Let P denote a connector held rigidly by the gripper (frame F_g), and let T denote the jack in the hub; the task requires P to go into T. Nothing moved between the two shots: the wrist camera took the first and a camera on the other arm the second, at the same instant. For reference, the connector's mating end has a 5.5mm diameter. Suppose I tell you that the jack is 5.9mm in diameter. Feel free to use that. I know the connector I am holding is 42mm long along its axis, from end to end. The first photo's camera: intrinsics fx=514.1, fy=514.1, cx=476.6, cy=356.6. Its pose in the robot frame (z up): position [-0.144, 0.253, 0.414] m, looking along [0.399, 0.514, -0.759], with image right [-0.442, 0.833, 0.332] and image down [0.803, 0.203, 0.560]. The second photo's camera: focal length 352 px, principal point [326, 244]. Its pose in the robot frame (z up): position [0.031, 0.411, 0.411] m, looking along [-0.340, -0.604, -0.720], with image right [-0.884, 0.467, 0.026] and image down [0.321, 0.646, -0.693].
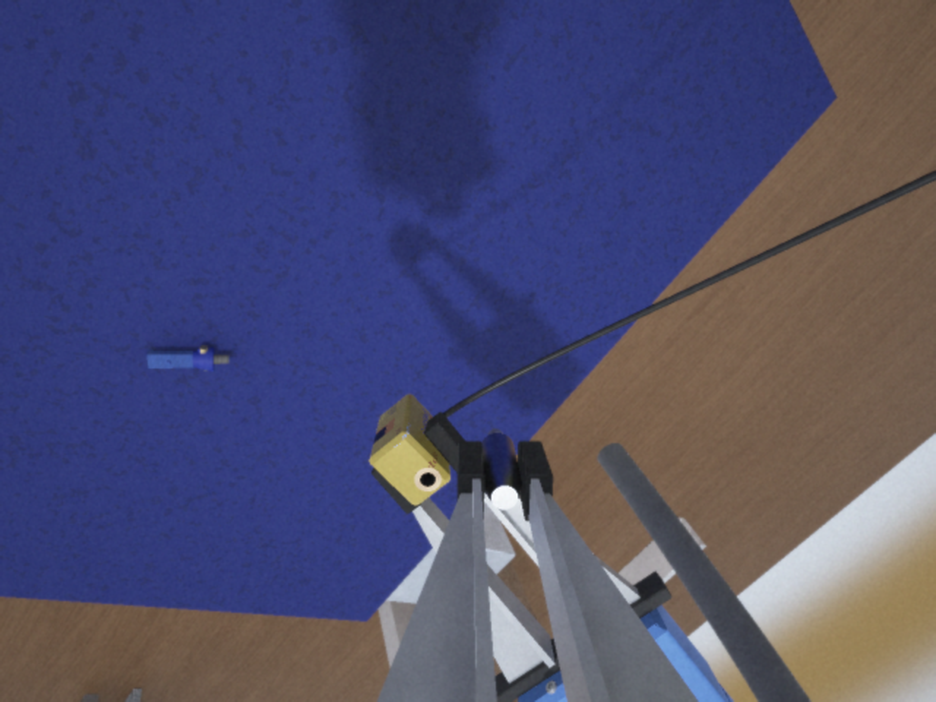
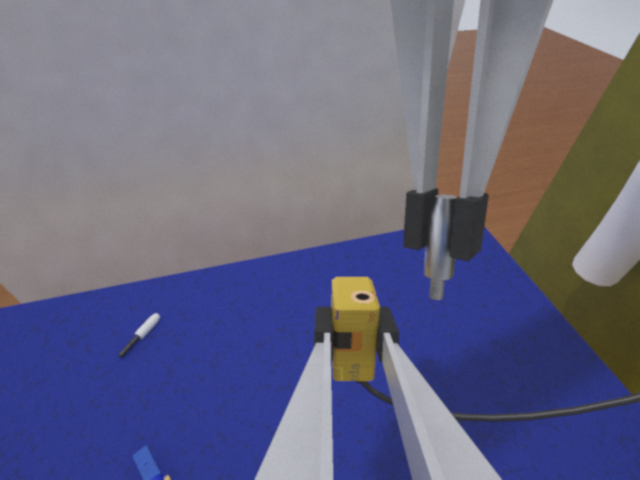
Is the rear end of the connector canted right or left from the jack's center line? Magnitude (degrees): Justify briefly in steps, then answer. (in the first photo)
Tip at [495, 434]
30 mm back along its center line: [501, 476]
If it were straight, that would be at [506, 478]
The difference has a component of 4.7 px left
At about 3.3 px/mm, that's 4.7 / 3.3 = 1.4 mm
Its rear end leans asin(1.4 / 30) = 3° that way, so its tip points right
So: left, 3°
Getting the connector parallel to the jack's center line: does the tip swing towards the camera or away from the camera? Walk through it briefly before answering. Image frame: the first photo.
If it were straight, the connector would be seen about 27° from end-on
It's seen about 25° from end-on
Its rear end leans 27 - 25 = 2° towards the camera, so its tip points away from the camera
So: towards
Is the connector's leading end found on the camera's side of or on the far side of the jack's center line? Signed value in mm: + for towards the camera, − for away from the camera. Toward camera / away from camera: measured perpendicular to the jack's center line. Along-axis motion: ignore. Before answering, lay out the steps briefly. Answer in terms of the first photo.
The first photo: tip at [495, 434], jack at [427, 479]
The second photo: tip at [435, 298], jack at [362, 296]
Let g be the gap along the axis, d the offset away from the first photo's camera, and s the offset to the right in the first photo
s ≈ 25.8 mm
In the first photo it looks -15.7 mm out along the axis: 0.51 g + 0.85 d - 0.11 s = -15.7
In the second photo it looks 1.4 mm out along the axis: 0.86 g - 0.46 d - 0.23 s = 1.4
Solving: g = 0.3 mm, d = -15.3 mm
So: 15.3
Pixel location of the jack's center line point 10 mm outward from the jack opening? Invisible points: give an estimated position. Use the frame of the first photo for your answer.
[427, 494]
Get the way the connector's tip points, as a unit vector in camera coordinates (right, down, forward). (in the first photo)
[-0.03, -0.27, 0.96]
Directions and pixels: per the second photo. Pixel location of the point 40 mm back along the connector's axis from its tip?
[445, 202]
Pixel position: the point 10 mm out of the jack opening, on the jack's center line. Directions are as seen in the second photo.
[363, 275]
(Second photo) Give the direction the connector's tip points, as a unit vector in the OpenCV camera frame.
[0.01, 0.94, 0.33]
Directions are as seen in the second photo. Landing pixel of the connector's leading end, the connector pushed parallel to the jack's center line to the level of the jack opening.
[435, 299]
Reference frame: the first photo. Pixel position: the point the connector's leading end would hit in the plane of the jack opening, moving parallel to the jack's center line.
[495, 434]
